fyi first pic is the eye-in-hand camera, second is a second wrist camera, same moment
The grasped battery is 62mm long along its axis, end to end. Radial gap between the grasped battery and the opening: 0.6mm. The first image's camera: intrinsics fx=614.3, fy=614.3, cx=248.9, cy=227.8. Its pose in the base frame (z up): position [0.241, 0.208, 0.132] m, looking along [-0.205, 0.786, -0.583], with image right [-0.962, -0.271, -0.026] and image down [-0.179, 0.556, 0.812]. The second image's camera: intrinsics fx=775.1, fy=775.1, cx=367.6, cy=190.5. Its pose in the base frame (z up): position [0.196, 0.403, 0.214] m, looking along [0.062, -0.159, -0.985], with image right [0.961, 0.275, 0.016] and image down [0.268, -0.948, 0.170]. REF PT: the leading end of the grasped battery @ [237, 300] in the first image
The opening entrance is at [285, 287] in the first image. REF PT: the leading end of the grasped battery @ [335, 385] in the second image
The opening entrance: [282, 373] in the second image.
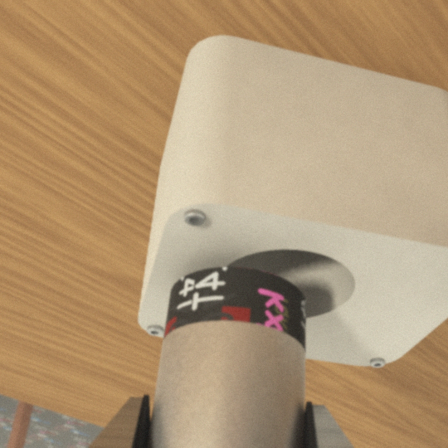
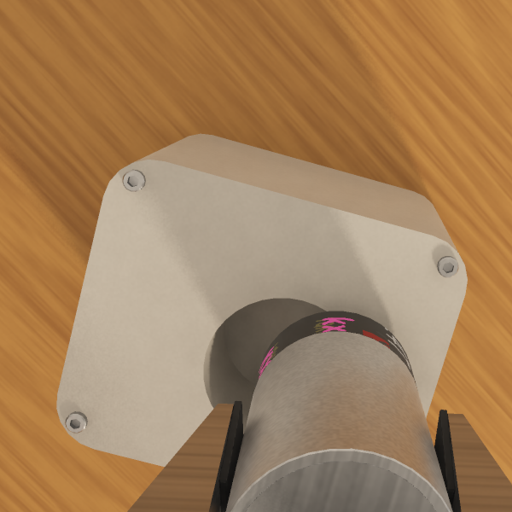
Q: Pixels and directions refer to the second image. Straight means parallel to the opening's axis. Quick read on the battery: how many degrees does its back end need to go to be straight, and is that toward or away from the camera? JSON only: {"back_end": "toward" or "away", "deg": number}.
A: {"back_end": "away", "deg": 1.6}

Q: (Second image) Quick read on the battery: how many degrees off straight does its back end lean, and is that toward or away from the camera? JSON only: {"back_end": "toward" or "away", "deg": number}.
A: {"back_end": "toward", "deg": 1.6}
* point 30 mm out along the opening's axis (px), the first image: [286, 406]
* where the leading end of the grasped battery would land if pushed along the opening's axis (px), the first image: [238, 285]
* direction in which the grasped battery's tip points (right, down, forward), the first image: [0.06, -0.82, 0.56]
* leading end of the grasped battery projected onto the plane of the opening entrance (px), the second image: [336, 377]

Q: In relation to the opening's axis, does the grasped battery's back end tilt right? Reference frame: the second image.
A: yes

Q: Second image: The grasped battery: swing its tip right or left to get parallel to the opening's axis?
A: right

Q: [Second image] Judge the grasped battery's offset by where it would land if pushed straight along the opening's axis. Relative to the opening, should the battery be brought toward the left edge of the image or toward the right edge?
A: It should be brought toward the left edge.
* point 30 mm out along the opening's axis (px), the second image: [266, 441]
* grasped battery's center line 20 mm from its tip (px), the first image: [231, 379]
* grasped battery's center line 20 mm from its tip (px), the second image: [336, 428]
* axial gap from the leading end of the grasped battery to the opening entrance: 0.4 cm

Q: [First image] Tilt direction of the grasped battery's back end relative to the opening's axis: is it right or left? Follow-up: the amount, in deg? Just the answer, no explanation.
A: left, 2.1°

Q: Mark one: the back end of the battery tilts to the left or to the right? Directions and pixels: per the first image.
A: left

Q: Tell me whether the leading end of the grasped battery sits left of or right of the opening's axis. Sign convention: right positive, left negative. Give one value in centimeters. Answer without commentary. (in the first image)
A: -1.2

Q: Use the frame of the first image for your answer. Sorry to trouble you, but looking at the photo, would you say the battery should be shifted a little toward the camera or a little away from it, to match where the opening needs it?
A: away
